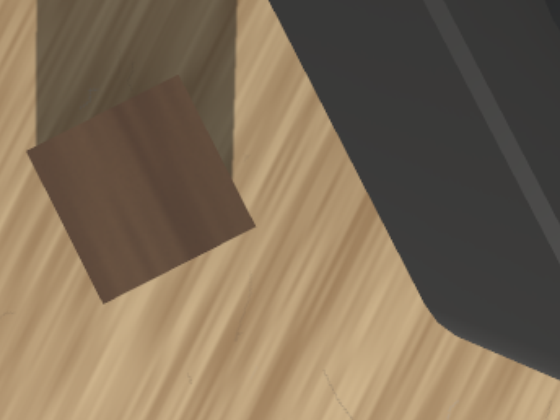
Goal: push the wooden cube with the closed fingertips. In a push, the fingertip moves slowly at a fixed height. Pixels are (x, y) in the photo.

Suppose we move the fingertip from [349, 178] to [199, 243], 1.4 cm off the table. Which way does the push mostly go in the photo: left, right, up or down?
left

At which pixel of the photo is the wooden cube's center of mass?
[136, 188]

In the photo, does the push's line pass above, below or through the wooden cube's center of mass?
Below it

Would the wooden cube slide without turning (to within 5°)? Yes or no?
No
